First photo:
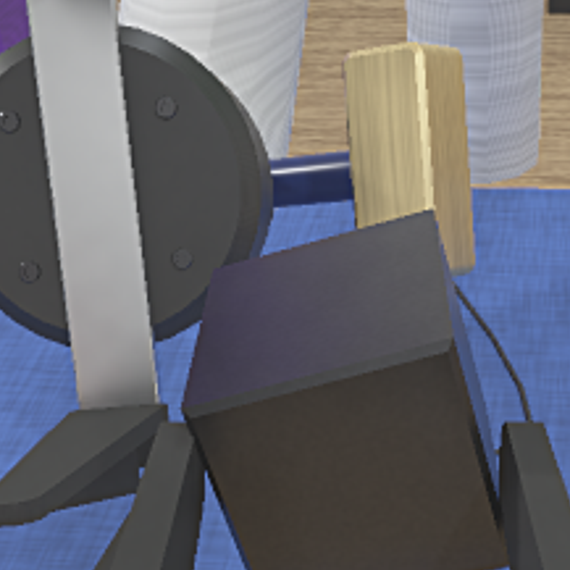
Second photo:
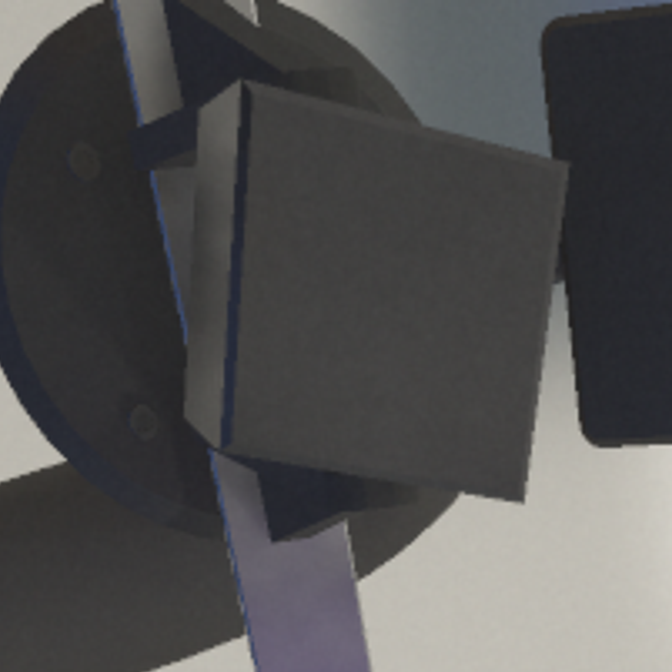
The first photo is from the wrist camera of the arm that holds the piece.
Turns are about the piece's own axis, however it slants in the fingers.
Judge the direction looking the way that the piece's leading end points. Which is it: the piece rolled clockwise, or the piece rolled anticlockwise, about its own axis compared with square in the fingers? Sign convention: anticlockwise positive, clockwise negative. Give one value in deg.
16
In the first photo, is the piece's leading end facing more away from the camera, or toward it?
Away
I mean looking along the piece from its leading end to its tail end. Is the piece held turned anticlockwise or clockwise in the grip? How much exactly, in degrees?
Clockwise, 16°
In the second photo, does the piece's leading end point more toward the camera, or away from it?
Toward
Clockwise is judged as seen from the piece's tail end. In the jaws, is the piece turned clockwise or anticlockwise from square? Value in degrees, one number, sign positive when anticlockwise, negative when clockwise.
16
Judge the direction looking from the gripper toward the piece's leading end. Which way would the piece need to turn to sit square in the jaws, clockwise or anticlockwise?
Clockwise
